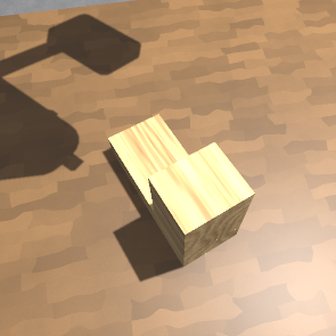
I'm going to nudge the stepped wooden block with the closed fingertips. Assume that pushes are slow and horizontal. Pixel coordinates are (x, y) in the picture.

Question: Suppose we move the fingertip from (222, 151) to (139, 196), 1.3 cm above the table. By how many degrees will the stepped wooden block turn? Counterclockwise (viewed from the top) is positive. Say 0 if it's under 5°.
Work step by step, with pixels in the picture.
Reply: In the picture, it goes mostly left.
The center of mass is at (183, 193). Projected to the push's height, it's at (183, 201).
The push's line passes above the center of mass.
Pushing left, above the center of mass, turns it counterclockwise.
Answer: 49
